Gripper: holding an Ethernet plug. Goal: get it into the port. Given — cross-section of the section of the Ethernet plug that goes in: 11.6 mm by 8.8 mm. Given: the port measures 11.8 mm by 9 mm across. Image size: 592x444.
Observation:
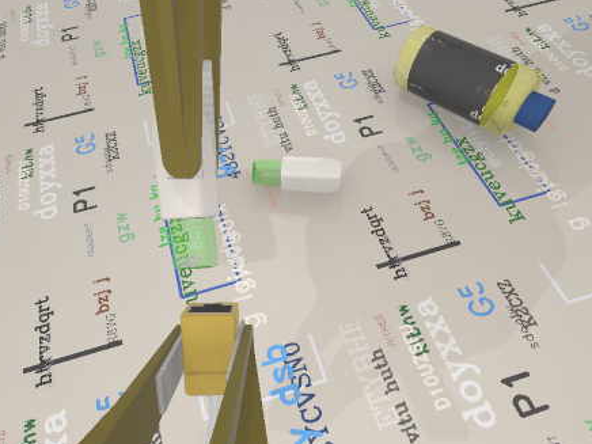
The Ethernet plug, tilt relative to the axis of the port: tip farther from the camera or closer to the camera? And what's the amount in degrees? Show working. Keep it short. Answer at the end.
If it were straight, the Ethernet plug would be seen about 80° from end-on
It's seen about 85° from end-on
Its tail end leans 85 - 80 = 5° farther from the camera, so its tip points closer to the camera
Final answer: 5° closer

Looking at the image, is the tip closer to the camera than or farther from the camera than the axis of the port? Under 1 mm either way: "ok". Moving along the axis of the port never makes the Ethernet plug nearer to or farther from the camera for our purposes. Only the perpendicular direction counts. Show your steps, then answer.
Tip at (196, 267), port at (210, 309)
Gap along the axis ≈ 9.9 mm
Pushed straight in, it lands at (198, 298)
Its miss has a component of 11.3 px farther from the camera
Scale that way ≈ 0.88 px/mm
Offset = 11.3 / 0.88 = 12.8 mm
Final answer: farther

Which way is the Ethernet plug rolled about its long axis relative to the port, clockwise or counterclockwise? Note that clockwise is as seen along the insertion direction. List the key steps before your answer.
Across its tip, its midline runs from (180, 268) to (213, 266)
Matched to the port, that would run from (177, 268) to (215, 266)
So it's rolled about 21° clockwise
Final answer: clockwise

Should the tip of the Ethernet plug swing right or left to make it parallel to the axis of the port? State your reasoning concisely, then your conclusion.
Tip at (196, 267)
20 mm back along its center line: (189, 201)
If it were straight, that would be at (193, 201)
The difference has a component of 3.8 px left
At about 3.43 px/mm, that's 3.8 / 3.43 = 1.1 mm
Its tail end leans asin(1.1 / 20) = 3° that way, so its tip points right
Final answer: left

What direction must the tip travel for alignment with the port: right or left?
right

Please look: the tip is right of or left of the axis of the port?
left

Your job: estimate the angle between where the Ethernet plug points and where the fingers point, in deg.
6

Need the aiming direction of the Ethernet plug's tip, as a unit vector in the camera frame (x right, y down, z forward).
[0.07, 0.98, 0.16]
